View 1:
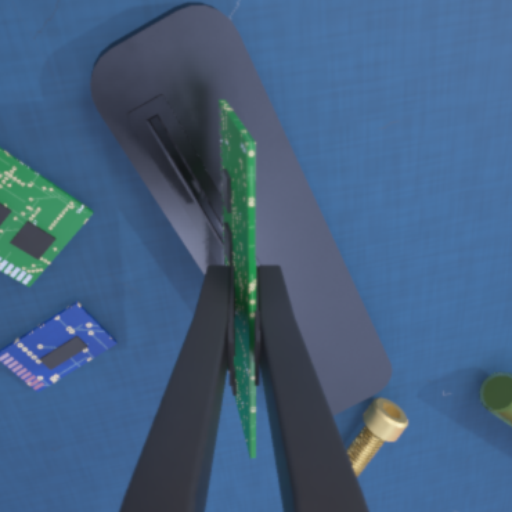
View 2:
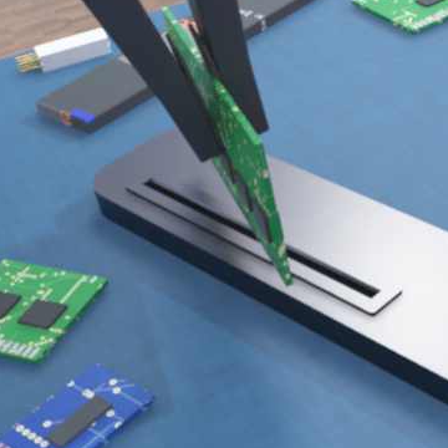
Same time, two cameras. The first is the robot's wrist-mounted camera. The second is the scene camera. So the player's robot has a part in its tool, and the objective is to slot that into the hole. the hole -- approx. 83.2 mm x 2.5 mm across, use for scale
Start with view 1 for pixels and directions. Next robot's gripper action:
Tilt the part's back end 2° away from the camera, pivoting on its leading end. Roll it 26° counterclockwise, as seen from its back end. Move the part 0.7 mm right and 2.8 mm away from the camera. Then slide it straight in.
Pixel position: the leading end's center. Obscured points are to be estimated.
(226, 250)
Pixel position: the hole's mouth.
(225, 241)
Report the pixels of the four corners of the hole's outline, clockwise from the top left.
(150, 125), (159, 120), (283, 331), (277, 334)
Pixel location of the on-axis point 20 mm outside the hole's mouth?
(238, 276)
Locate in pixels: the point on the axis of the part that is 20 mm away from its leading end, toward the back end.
(239, 287)
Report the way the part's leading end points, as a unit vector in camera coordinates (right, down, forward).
[-0.18, -0.47, 0.87]
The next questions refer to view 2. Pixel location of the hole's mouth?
(251, 232)
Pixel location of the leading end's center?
(236, 198)
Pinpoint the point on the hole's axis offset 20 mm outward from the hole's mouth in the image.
(238, 166)
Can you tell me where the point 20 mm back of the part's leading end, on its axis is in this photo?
(219, 128)
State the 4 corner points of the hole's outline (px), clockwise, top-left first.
(147, 184), (154, 180), (374, 289), (367, 294)
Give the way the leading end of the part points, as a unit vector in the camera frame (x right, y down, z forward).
[0.13, 0.81, 0.57]
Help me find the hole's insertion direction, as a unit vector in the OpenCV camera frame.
[0.10, 0.80, 0.59]
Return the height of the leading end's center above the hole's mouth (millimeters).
9.7 mm
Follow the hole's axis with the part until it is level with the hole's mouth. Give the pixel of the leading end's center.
(243, 229)
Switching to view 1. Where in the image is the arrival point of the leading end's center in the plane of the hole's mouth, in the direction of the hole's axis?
(220, 234)
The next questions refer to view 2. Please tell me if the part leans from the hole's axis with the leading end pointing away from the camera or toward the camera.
toward
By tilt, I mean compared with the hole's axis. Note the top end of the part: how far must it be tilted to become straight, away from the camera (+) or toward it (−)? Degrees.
-2°
